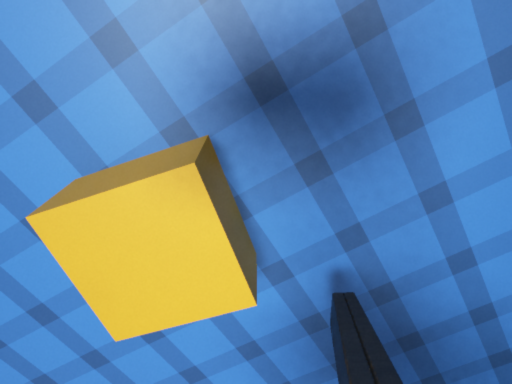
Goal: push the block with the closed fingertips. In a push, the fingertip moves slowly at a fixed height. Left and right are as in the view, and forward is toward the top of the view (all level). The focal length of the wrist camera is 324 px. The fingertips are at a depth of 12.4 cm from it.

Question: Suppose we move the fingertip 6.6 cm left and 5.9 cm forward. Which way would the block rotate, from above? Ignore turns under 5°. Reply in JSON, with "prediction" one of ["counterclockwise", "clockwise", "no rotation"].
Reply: {"prediction": "counterclockwise"}

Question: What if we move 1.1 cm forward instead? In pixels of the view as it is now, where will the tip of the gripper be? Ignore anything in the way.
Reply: (344, 281)

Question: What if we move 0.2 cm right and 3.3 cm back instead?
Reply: (336, 364)

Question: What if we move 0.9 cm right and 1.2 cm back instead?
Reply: (360, 328)

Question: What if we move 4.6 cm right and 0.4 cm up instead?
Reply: (467, 313)

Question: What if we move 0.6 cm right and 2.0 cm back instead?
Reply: (350, 341)
